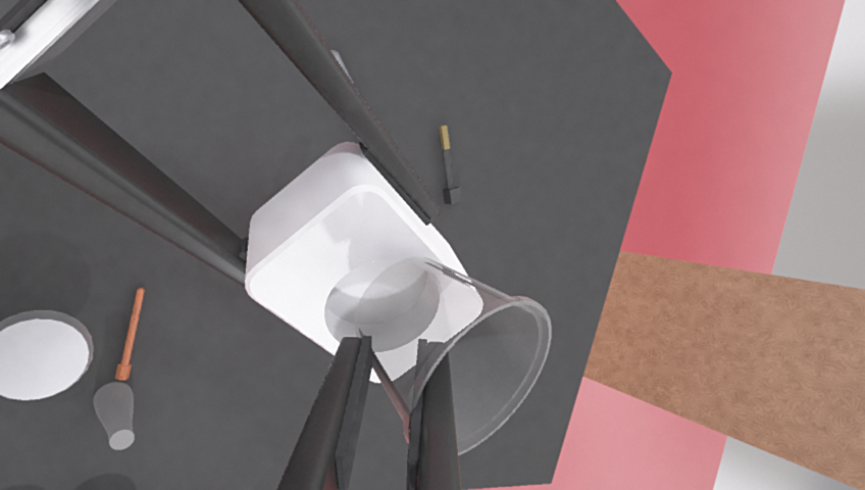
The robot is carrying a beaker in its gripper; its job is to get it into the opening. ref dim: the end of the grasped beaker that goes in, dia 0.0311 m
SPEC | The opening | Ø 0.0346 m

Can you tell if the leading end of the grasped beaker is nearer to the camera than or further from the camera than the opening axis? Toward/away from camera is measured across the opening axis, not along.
Nearer
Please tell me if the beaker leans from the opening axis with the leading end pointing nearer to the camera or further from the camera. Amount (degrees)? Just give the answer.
Nearer, 4.6°
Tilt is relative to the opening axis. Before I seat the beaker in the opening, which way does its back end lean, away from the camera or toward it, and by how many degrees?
Away from the camera, by 4.6 degrees.
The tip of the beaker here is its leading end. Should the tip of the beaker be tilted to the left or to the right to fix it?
The tip should be tilted to the right.
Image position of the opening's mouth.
[383, 308]
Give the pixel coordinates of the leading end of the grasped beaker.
[403, 306]
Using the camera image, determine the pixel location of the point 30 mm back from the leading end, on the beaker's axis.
[474, 372]
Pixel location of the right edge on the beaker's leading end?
[446, 277]
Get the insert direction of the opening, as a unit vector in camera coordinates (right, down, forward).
[-0.29, -0.51, 0.81]
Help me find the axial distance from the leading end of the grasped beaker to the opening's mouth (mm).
8.5 mm
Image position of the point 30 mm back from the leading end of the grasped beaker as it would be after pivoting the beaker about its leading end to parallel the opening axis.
[433, 388]
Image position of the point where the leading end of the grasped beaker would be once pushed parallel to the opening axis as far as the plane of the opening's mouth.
[396, 289]
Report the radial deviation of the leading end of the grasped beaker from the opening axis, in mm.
7.6 mm
